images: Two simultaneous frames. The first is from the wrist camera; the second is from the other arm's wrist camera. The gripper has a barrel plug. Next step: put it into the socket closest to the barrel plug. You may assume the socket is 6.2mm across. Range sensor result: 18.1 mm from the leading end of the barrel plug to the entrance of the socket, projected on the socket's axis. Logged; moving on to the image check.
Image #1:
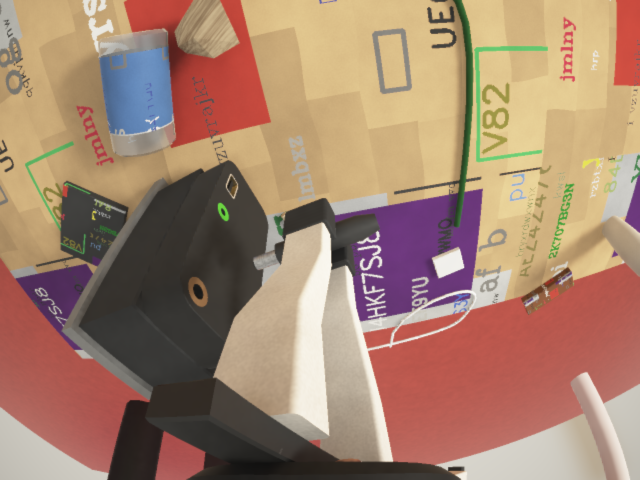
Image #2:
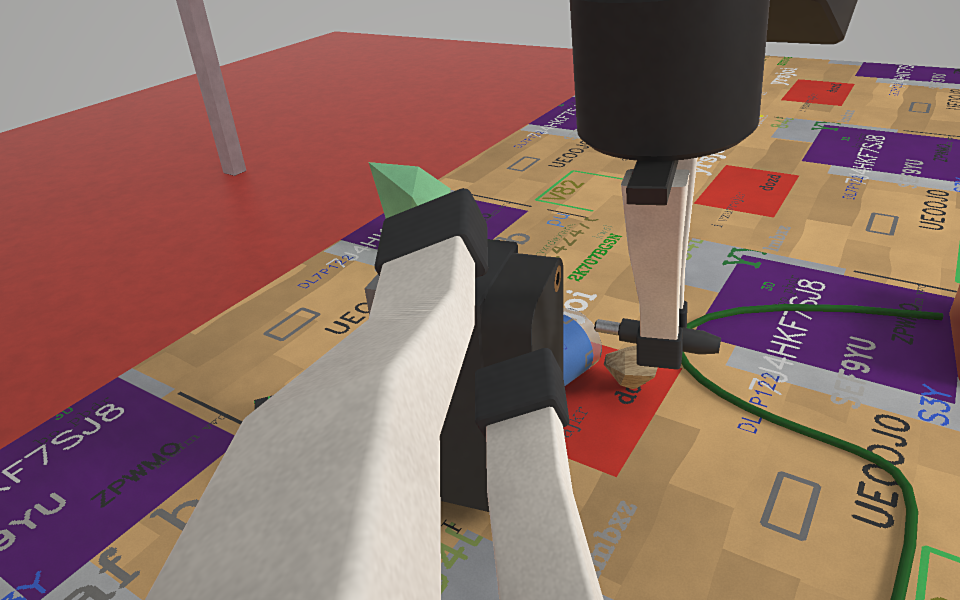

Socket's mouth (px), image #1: [198, 291]
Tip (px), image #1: [254, 264]
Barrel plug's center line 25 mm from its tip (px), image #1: [313, 243]
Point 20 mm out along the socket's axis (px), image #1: [243, 274]
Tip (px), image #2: [595, 325]
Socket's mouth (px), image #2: [557, 278]
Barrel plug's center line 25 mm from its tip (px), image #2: [655, 335]
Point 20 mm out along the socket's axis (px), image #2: [604, 284]
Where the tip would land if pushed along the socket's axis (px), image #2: [553, 319]
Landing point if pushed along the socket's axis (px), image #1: [217, 278]
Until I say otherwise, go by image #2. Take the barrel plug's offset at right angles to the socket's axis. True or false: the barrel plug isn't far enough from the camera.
False
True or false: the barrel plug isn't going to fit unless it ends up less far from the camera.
True
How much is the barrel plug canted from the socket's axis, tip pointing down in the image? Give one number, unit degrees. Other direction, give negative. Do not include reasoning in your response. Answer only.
-1
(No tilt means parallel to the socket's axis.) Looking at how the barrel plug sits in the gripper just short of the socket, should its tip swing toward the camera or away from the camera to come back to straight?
Its tip should swing 2° toward the camera.
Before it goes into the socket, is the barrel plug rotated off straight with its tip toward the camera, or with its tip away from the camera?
It's rotated with its tip away from the camera.
